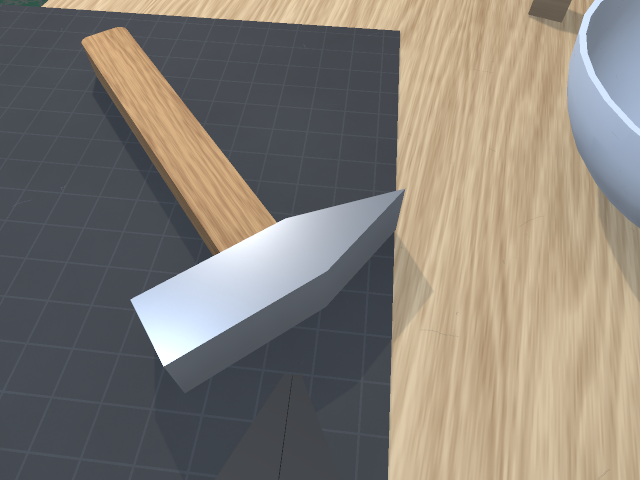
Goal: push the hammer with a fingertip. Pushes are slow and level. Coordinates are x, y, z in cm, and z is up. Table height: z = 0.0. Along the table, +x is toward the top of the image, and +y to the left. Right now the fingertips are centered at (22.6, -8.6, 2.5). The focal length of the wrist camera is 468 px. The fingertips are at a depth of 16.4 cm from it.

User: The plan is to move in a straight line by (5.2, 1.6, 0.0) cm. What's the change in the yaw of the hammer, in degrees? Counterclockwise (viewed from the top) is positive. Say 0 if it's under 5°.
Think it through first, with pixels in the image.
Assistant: The push goes from (293, 393) to (258, 266).
In the image, it goes mostly up.
The center of mass is at (255, 268). Projected to the push's height, it's at (252, 256).
The push's line passes through the center of mass.
Pushing up, through the center of mass, slides it with almost no turn.
Answer: 0
